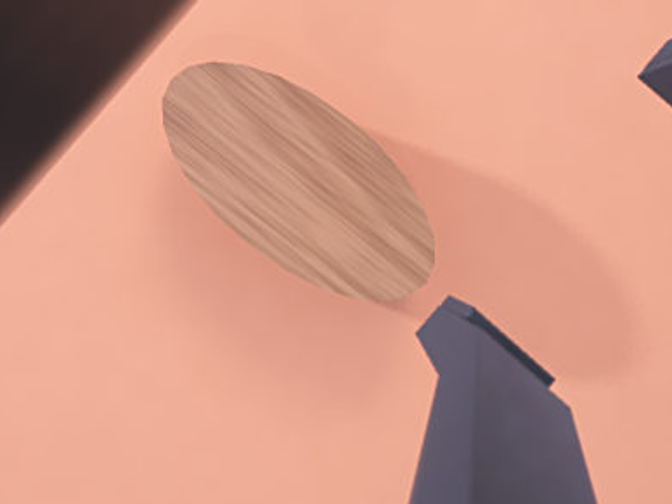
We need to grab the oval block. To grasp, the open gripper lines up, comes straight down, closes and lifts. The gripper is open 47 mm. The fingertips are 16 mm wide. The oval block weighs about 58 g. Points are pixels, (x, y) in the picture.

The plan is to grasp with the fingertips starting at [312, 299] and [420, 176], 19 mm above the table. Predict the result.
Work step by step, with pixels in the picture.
Way in: clear.
The fingers overlap it by 14 mm from their tips.
Width at the pads: 38 mm
Once gripped, the pads press on it about 10° from head-on.
Weight: about 58 g
Center of mass: [296, 182], 25 mm horizontally from the middle of where it's gripped
The pads can hold that.
Answer: It's held firmly, and lifts cleanly.
